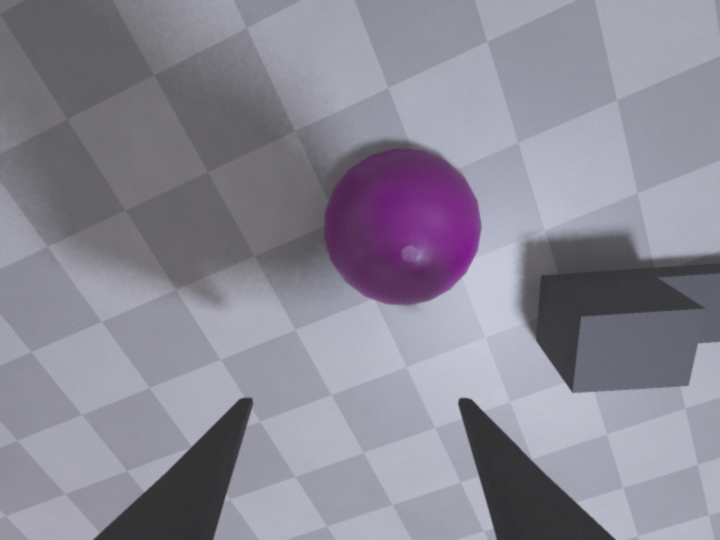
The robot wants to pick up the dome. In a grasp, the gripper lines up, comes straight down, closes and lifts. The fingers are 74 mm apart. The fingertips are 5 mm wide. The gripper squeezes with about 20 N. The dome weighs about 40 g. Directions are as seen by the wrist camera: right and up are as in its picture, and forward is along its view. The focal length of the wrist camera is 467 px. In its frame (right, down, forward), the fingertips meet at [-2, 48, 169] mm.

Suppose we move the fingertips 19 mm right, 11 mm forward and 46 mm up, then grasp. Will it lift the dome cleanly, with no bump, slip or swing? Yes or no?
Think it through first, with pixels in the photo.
Open fingertips: [309, 274] and [502, 275]
Their height above the table: 17 mm
Way in: clear.
The fingers overlap it by 12 mm from their tips.
They meet a corner or a slope.
That's too steep for friction to hold.
Answer: No

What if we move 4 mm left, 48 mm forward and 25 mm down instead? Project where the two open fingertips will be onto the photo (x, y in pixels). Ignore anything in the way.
[268, 426] and [427, 426]

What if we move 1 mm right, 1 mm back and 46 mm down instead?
[255, 530] and [461, 530]

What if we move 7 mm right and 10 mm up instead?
[273, 373] and [478, 373]

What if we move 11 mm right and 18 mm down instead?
[282, 452] and [487, 452]

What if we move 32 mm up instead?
[253, 313] and [458, 313]

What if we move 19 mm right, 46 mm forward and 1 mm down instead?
[316, 375] and [477, 376]

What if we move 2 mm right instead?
[257, 401] and [462, 401]
